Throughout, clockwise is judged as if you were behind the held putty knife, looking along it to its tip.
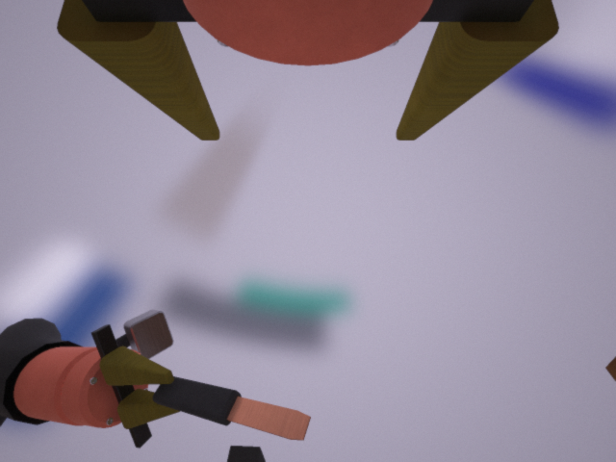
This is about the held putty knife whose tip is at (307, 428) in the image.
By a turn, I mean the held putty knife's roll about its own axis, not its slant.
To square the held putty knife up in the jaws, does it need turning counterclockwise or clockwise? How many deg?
Counterclockwise, 27°

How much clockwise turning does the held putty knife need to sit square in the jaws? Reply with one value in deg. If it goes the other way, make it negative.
-27
